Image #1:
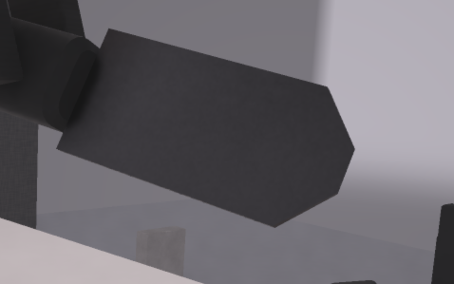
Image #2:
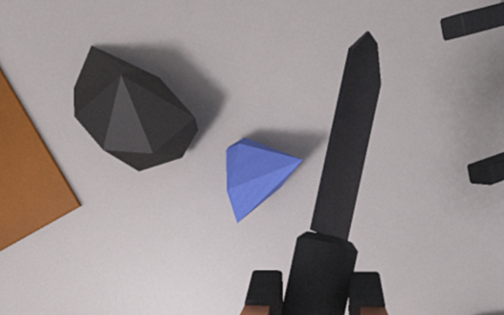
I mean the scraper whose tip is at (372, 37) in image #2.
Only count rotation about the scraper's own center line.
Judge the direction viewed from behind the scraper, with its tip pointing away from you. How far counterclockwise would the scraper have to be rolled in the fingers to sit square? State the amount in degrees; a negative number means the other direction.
-22
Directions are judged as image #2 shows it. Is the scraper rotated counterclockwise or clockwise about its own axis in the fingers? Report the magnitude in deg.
counterclockwise, 22°
